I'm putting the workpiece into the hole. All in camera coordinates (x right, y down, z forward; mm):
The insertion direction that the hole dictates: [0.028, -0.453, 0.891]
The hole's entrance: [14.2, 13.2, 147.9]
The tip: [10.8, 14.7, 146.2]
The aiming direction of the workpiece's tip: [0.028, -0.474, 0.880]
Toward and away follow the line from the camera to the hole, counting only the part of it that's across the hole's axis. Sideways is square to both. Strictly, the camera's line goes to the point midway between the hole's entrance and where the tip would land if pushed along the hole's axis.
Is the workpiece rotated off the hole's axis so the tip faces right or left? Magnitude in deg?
0°

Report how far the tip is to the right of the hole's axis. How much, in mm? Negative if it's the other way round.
-3.3

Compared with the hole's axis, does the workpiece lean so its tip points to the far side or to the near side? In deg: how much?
near side, 1°
